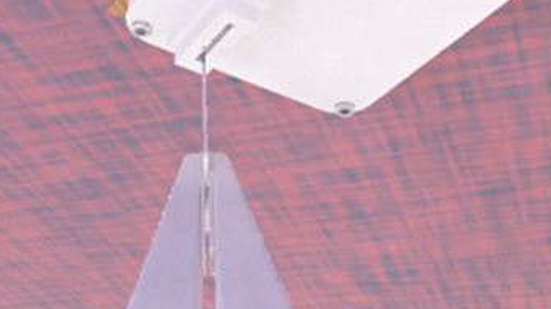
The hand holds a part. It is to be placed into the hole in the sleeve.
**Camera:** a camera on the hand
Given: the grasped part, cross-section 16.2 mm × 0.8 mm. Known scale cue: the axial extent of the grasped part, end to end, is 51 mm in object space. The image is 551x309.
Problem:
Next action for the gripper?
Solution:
Tilt the part's tail end 3° left and 30° away from the camera, pivoting on its leading end. Twist it 31° clockwise, as seen from its tail end. Move the part 1.4 mm right and 1.9 mm towards the camera. Then slide it straight in.

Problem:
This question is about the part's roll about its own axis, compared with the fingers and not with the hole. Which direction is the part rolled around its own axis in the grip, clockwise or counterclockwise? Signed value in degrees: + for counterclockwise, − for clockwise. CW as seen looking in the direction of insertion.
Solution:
0
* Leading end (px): [204, 78]
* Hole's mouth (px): [213, 44]
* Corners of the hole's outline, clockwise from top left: [228, 23], [235, 26], [199, 63], [193, 61]
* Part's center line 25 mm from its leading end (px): [205, 128]
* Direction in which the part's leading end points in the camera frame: [0.02, -0.43, 0.90]
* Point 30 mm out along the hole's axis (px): [203, 153]
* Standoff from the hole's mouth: 8.6 mm
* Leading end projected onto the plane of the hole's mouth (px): [207, 48]
